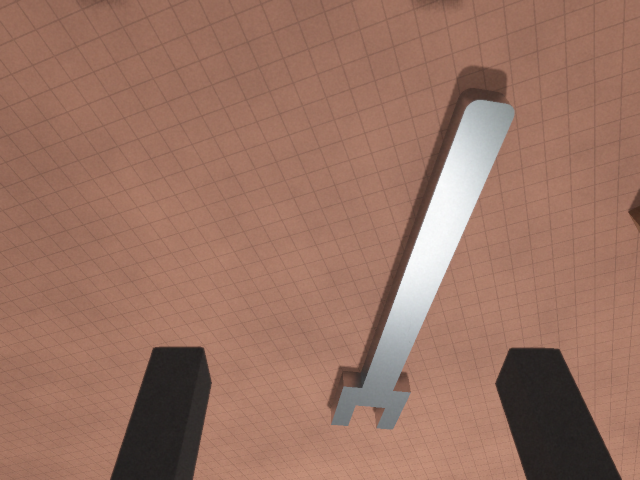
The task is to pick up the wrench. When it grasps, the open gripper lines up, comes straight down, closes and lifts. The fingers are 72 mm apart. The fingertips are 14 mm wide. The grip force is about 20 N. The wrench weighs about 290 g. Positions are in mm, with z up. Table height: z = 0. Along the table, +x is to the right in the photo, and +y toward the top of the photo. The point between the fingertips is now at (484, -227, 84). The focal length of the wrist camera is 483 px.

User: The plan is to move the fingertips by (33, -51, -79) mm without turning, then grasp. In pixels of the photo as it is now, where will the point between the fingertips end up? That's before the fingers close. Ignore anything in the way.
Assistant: (412, 283)

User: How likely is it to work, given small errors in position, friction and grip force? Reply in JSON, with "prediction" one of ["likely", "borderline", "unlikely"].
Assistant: {"prediction": "likely"}

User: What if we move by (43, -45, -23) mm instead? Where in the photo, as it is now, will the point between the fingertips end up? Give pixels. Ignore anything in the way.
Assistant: (470, 385)

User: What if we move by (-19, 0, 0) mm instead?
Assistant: (276, 361)

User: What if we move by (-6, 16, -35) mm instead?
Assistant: (327, 225)
